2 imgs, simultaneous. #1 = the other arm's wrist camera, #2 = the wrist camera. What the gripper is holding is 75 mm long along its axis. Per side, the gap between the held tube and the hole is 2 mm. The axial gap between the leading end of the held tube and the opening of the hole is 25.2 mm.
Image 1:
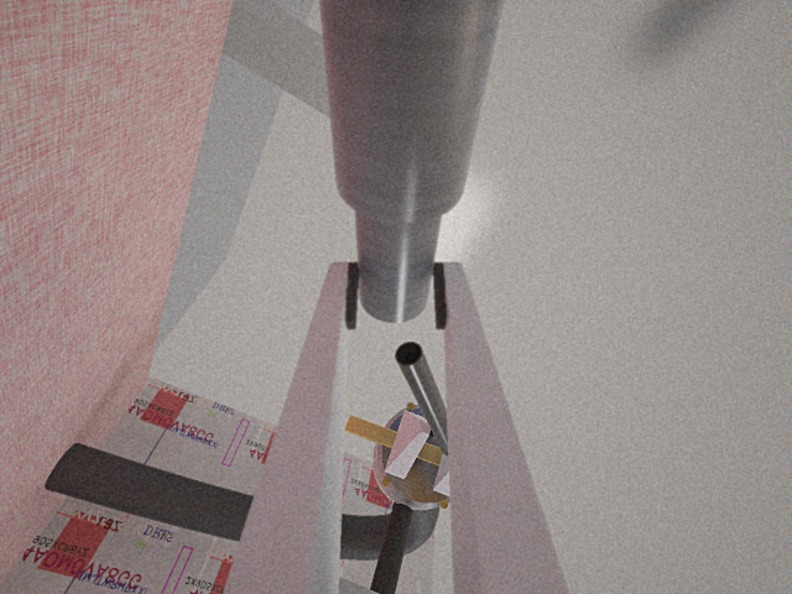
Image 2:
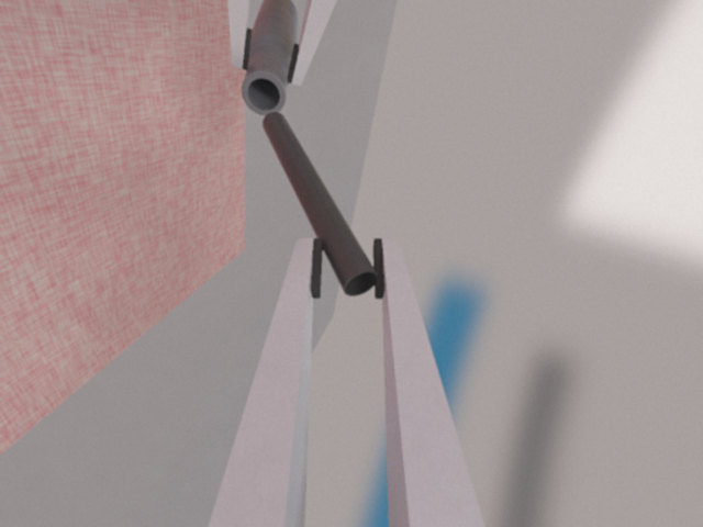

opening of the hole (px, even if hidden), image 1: (393, 295)
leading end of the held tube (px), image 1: (408, 353)
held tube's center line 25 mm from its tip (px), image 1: (426, 392)
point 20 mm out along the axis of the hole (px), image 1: (391, 338)
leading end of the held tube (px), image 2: (274, 123)
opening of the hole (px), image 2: (263, 94)
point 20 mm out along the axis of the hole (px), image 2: (259, 117)
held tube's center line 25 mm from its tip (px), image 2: (295, 162)
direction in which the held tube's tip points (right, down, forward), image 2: [-0.39, -0.71, 0.59]
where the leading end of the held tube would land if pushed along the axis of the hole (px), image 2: (278, 94)
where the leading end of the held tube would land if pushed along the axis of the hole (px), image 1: (415, 302)

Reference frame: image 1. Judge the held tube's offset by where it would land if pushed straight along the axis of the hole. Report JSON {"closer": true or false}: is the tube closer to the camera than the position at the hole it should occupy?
{"closer": true}

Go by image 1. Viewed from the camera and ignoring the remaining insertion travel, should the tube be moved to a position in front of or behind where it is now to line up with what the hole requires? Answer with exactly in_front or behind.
behind

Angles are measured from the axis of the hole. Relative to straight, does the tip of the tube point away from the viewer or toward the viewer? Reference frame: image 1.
away

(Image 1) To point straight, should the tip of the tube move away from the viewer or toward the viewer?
toward

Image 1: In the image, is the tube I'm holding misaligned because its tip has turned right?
No

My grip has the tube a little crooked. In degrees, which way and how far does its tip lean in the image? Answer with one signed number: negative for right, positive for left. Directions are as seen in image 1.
18°

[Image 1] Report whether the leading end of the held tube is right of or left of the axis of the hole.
right

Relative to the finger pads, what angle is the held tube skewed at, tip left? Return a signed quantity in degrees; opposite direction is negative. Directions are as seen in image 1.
22

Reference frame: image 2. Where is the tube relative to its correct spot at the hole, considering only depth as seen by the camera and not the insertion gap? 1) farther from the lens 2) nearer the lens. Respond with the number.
2

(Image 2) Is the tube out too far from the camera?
No
